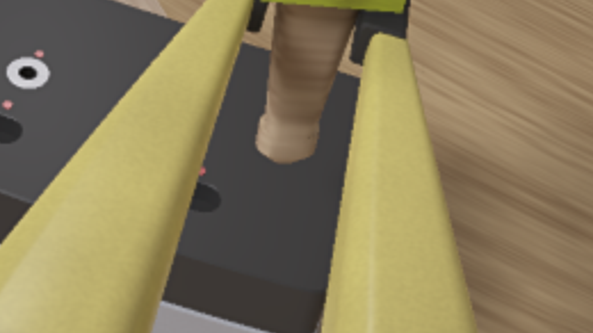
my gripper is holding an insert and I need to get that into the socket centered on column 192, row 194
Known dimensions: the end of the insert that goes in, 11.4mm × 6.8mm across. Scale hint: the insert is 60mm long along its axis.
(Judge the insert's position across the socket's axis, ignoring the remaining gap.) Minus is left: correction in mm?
-16 mm
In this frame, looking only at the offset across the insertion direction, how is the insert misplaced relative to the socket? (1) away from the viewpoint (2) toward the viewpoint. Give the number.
2
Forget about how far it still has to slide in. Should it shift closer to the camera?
No
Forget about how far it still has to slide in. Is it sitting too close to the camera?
Yes
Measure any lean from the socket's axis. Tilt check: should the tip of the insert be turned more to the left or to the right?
left
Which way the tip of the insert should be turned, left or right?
It should be turned to the left.
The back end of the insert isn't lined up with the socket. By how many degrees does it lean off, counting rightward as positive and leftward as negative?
-3°
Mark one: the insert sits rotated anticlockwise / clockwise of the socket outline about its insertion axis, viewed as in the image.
anticlockwise
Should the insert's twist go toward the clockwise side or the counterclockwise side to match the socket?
clockwise
